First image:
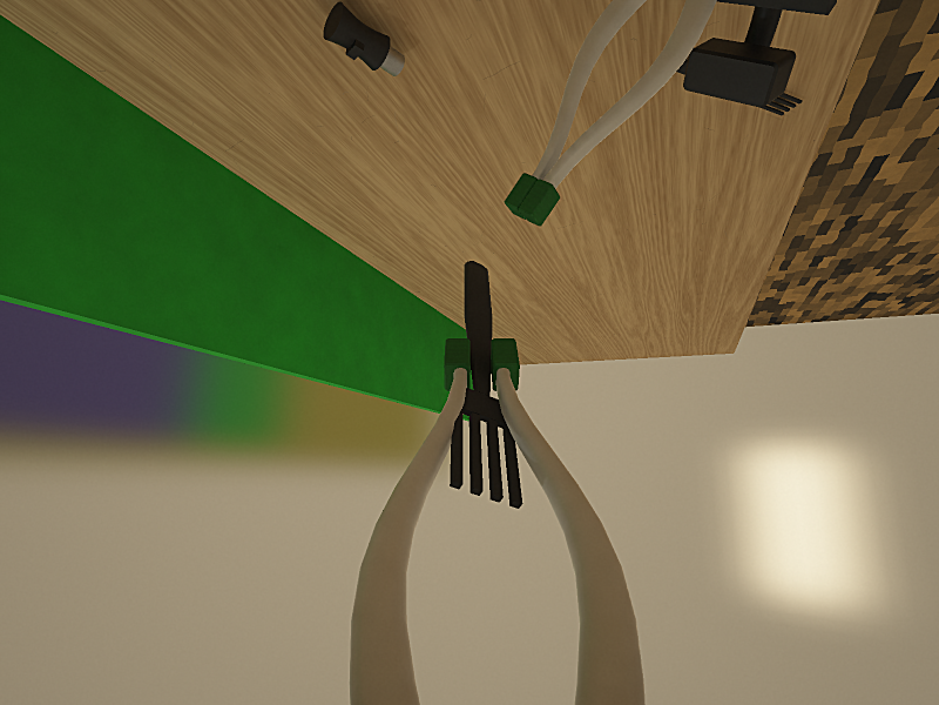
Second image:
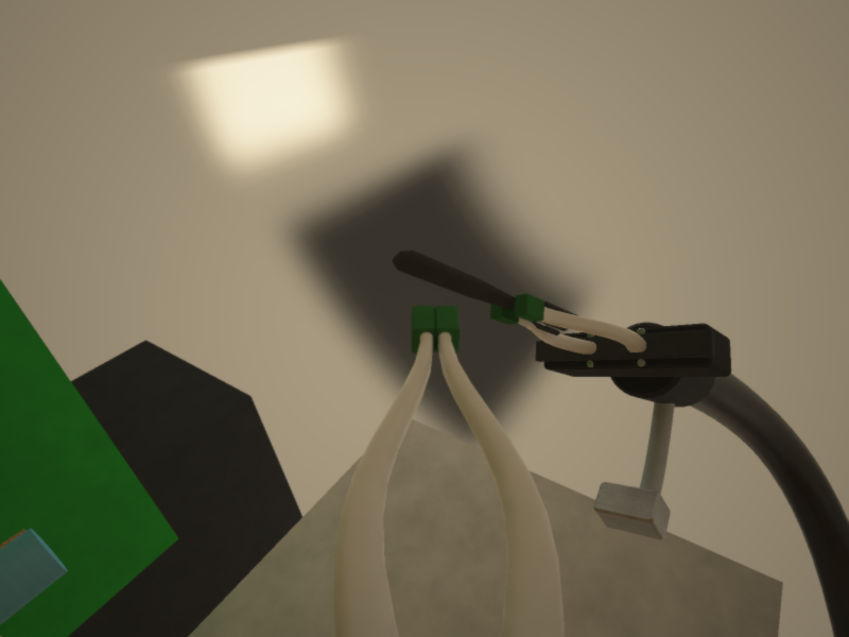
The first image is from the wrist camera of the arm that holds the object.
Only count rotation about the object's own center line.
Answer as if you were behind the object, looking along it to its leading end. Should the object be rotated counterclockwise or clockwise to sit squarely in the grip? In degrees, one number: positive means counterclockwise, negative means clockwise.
+26

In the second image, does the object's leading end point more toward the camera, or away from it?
toward

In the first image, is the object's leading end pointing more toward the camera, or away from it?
away
